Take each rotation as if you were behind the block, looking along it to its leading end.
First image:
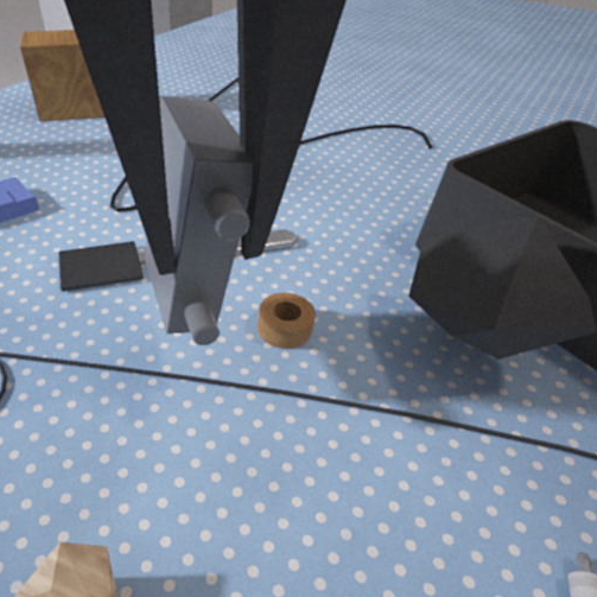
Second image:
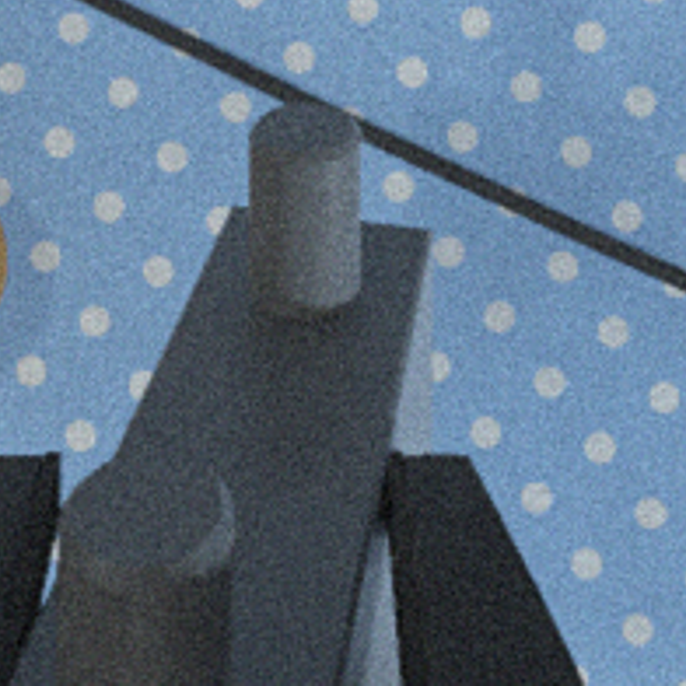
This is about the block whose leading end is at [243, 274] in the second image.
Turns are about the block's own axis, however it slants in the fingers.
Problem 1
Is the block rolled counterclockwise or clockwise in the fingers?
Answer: counterclockwise
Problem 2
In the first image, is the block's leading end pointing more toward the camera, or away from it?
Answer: toward
